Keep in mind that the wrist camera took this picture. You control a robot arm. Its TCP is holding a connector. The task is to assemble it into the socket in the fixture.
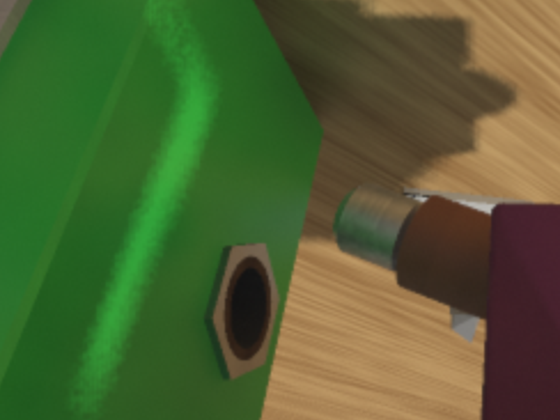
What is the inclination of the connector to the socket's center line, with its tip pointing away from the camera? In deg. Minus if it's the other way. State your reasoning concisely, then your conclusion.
If it were straight, the connector would be seen about 71° from end-on
It's seen about 66° from end-on
Its tail end leans 71 - 66 = 5° nearer to the camera, so its tip points further from the camera
Answer: 5
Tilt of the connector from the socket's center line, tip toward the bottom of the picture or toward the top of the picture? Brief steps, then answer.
Tip at (347, 213)
20 mm back along its center line: (452, 253)
If it were straight, that would be at (462, 211)
The difference has a component of 42.2 px toward the bottom of the picture
At about 5.97 px/mm, that's 42.2 / 5.97 = 7.1 mm
Its tail end leans asin(7.1 / 20) = 21° that way, so its tip points toward the top of the picture
Answer: up
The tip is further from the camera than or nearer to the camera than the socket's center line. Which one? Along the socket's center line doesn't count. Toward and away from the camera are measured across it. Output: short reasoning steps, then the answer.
Tip at (347, 213), socket at (249, 307)
Gap along the axis ≈ 13.5 mm
Pushed straight in, it lands at (271, 215)
Its miss has a component of 19.6 px further from the camera
Scale that way ≈ 2.64 px/mm
Offset = 19.6 / 2.64 = 7.4 mm
Answer: further
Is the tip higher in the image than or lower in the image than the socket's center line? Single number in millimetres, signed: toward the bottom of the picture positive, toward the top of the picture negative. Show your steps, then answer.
Tip at (347, 213), socket at (249, 307)
Gap along the axis ≈ 13.5 mm
Pushed straight in, it lands at (271, 215)
Its miss has a component of 92.0 px toward the top of the picture
Scale that way ≈ 6.04 px/mm
Offset = 92.0 / 6.04 = 15.2 mm
Answer: -15.2
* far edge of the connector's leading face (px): (357, 215)
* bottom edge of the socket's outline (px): (247, 348)
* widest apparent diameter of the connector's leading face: 52 px
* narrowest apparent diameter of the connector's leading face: 21 px
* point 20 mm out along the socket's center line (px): (370, 306)
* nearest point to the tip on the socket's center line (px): (330, 306)
